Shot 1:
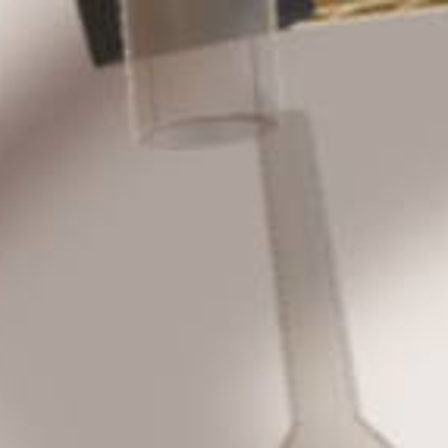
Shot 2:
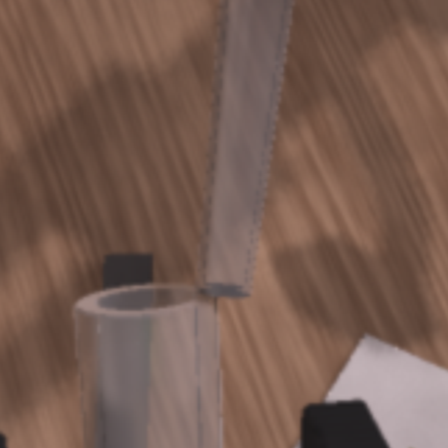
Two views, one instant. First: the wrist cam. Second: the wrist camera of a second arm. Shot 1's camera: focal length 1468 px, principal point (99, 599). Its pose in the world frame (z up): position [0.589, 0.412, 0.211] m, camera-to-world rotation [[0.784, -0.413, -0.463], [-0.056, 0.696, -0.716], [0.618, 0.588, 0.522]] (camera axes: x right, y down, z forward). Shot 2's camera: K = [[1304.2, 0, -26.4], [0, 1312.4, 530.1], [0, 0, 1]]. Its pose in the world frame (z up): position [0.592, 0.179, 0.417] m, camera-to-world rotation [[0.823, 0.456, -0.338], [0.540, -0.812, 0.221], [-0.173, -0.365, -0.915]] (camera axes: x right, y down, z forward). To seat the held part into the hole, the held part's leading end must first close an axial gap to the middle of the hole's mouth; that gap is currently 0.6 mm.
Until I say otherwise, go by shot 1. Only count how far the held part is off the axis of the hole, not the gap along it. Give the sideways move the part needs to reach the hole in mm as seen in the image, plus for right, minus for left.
-9 mm

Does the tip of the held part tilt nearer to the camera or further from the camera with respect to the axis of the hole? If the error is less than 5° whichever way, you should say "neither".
Further

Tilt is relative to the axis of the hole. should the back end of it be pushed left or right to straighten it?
left

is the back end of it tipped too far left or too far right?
right

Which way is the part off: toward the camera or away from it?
Toward the camera, 5 mm.
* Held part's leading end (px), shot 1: (281, 121)
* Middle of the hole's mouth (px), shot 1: (208, 133)
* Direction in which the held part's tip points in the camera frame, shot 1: [-0.14, -0.99, 0.06]
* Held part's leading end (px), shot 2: (223, 293)
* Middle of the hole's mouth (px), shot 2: (145, 298)
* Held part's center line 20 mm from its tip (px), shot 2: (243, 117)
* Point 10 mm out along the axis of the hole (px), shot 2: (141, 216)
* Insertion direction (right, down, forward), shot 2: [0.10, 0.93, 0.36]
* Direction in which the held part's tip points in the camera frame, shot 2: [-0.05, 0.94, 0.33]
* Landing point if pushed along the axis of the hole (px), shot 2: (223, 298)
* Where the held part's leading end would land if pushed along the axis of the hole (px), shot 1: (281, 115)

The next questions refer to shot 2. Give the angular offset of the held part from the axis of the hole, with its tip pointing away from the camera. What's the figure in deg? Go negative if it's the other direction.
-3

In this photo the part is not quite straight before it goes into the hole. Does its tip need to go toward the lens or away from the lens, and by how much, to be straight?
Away from the lens, 3°
